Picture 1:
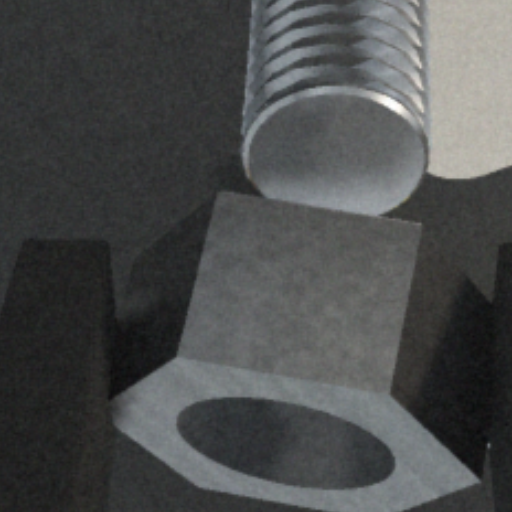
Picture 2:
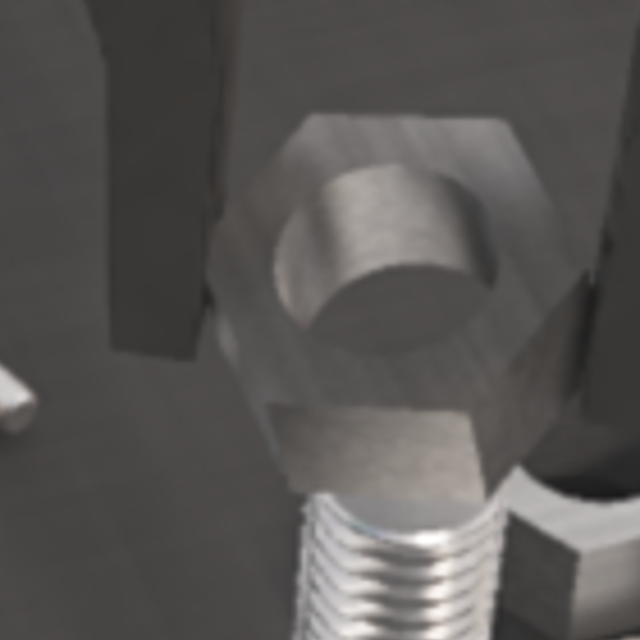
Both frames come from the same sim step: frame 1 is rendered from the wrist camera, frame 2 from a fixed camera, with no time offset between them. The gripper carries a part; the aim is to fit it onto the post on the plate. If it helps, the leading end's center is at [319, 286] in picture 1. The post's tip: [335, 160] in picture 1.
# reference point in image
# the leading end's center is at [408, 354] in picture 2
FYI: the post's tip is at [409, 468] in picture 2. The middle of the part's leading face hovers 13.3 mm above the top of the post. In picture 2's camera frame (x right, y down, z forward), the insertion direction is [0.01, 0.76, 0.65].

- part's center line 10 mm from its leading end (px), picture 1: [294, 402]
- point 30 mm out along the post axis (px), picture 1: [328, 452]
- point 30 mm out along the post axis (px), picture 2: [440, 188]
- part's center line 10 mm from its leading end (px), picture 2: [393, 284]
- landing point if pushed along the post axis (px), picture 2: [396, 474]
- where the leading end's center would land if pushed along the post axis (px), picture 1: [323, 167]
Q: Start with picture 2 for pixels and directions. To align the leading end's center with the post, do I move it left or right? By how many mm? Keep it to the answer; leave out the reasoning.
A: 1 mm right
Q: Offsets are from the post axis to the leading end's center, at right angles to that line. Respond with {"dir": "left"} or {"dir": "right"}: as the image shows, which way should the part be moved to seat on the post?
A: {"dir": "right"}
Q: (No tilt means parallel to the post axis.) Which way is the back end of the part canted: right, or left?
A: It's canted left.
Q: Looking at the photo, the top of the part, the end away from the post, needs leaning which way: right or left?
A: right
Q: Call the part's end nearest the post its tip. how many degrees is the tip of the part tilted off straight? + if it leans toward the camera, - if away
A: -15°
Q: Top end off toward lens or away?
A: toward
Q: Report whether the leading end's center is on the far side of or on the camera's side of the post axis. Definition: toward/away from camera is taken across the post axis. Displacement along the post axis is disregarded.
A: camera's side
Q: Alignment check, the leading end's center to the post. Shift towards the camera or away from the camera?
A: away
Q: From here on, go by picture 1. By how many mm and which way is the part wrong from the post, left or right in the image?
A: 1 mm left
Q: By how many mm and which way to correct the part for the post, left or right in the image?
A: 1 mm right
